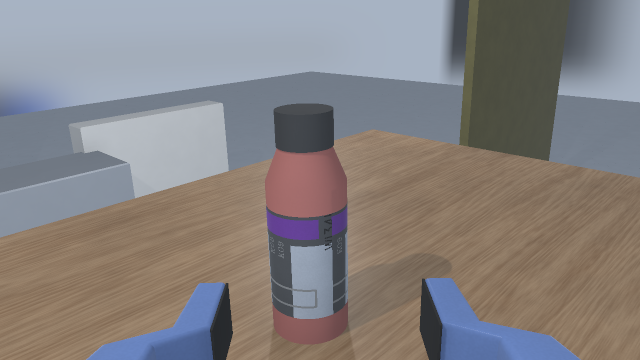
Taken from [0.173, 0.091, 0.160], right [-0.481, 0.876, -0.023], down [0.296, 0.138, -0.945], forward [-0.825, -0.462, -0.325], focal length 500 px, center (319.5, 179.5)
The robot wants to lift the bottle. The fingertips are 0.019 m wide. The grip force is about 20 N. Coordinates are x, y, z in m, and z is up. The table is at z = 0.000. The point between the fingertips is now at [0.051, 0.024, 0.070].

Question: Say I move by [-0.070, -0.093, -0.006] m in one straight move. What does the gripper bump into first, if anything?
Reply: The bottle
